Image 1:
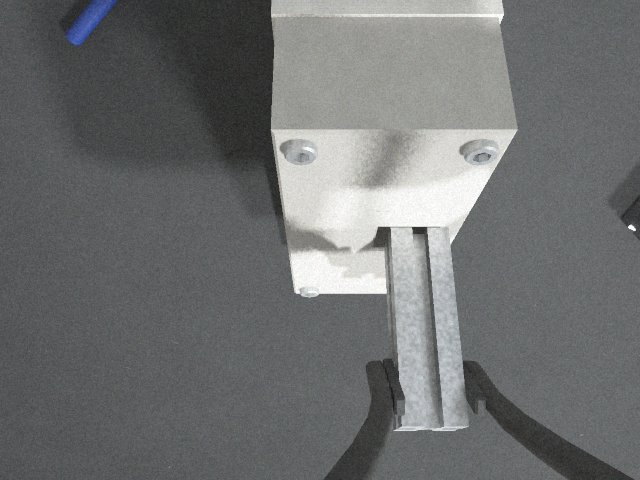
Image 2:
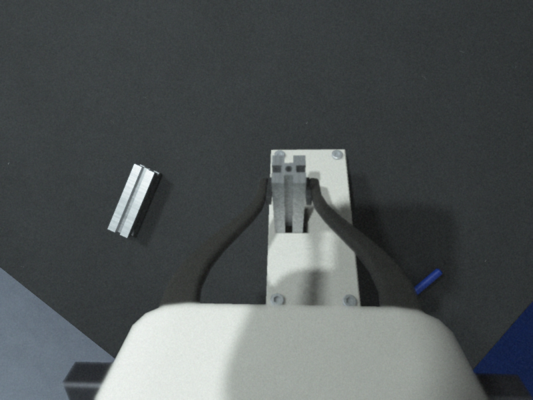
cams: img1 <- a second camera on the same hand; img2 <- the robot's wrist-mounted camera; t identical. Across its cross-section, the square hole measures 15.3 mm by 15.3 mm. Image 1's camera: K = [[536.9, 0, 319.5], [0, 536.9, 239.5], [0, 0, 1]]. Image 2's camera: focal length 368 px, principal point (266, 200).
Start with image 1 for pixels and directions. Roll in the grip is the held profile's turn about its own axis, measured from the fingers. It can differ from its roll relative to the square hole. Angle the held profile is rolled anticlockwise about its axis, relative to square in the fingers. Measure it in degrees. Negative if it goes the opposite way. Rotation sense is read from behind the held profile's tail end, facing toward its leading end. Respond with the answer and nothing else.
0
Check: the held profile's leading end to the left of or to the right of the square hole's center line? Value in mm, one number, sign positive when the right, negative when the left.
3.0
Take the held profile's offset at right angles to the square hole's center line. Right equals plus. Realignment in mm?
-3.0 mm
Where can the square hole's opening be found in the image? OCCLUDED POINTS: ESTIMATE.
(403, 239)
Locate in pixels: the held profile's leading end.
(414, 238)
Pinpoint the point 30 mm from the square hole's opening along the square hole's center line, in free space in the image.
(410, 349)
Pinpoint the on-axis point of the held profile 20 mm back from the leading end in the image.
(420, 310)
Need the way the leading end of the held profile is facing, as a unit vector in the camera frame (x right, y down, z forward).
[0.00, -0.92, 0.39]
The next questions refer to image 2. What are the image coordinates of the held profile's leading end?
(288, 220)
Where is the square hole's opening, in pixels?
(294, 219)
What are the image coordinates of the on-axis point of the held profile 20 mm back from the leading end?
(288, 202)
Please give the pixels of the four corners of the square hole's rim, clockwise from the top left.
(280, 207), (307, 207), (308, 232), (280, 232)
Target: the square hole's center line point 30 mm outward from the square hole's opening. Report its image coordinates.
(294, 190)
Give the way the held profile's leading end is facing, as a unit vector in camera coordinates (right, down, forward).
[0.05, 0.52, 0.85]
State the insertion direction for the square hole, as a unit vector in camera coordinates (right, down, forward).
[0.05, 0.52, 0.85]
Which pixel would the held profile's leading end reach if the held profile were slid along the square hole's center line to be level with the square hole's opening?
(288, 220)
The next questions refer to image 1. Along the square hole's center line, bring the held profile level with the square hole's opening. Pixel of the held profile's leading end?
(414, 238)
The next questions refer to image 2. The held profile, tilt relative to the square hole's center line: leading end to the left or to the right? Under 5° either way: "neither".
neither
